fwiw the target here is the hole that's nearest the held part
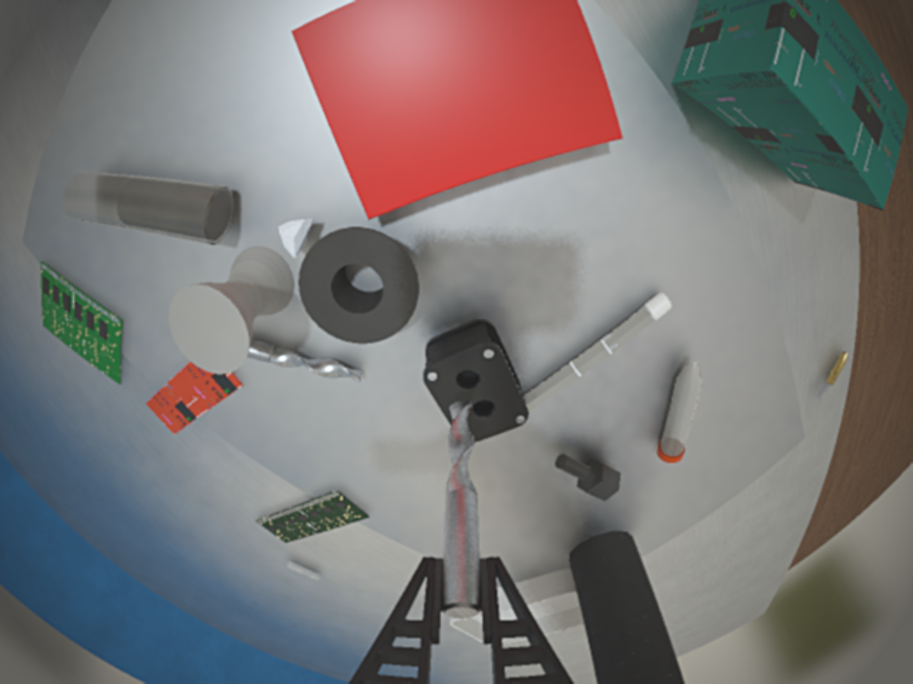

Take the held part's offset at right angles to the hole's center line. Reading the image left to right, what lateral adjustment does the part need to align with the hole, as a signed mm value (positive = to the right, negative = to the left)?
+4 mm
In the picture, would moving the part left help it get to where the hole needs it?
No
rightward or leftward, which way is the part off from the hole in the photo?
leftward
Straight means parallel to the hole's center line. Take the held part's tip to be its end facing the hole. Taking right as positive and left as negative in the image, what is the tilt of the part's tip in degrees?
2°
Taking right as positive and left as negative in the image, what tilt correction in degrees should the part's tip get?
-2°
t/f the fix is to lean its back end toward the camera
false
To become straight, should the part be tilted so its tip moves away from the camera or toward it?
It should be tilted so its tip moves toward the camera.
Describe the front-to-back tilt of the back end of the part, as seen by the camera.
Leaning toward the camera
